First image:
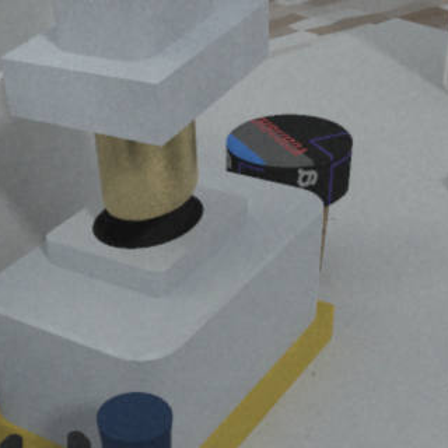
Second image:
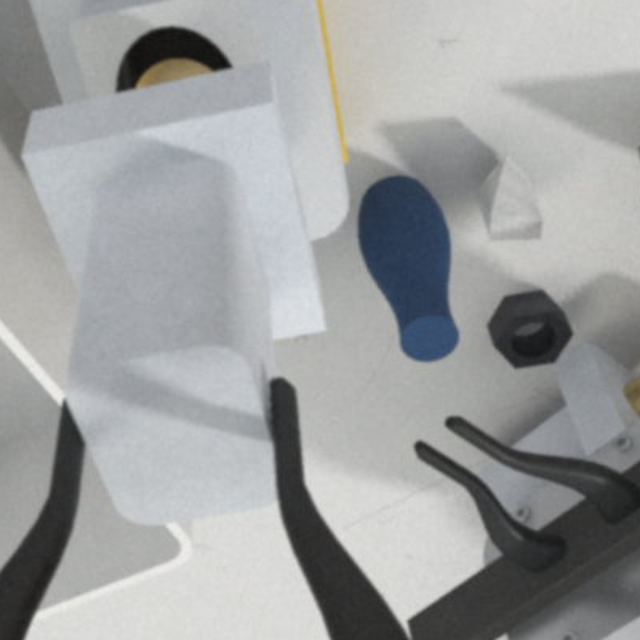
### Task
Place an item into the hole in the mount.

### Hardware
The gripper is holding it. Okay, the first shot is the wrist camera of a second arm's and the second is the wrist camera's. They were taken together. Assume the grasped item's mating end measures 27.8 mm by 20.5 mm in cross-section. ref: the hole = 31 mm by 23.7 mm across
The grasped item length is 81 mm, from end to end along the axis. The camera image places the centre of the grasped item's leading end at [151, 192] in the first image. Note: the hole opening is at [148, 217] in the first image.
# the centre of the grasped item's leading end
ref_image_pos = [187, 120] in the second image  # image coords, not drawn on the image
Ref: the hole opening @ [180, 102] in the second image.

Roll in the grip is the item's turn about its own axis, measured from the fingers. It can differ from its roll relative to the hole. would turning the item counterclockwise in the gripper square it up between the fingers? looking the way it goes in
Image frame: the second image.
no
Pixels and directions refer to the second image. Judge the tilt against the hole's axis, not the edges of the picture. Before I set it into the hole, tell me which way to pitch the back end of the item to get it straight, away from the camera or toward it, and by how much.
Toward the camera by 4°
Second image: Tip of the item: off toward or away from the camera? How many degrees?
Toward, 4°
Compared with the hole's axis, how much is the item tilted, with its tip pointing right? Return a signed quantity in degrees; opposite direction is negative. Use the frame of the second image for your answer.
-1
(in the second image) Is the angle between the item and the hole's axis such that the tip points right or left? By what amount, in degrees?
left, 1°
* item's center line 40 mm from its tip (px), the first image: [136, 27]
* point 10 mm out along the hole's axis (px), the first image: [146, 180]
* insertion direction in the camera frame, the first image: [0.08, 0.81, 0.58]
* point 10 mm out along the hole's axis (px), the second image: [178, 126]
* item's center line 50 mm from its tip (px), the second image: [182, 289]
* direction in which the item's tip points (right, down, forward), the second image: [-0.01, -0.63, 0.78]
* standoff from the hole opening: 7.4 mm
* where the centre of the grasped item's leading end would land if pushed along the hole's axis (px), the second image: [188, 103]
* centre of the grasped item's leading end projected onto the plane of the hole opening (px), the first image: [152, 219]
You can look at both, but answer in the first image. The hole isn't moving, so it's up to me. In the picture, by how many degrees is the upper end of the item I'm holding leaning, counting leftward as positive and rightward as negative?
2°
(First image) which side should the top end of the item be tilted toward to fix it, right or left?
right
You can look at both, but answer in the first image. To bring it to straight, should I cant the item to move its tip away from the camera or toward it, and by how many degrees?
Tip toward the camera, 3°
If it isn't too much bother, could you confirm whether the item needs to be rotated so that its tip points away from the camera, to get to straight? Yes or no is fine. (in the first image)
No
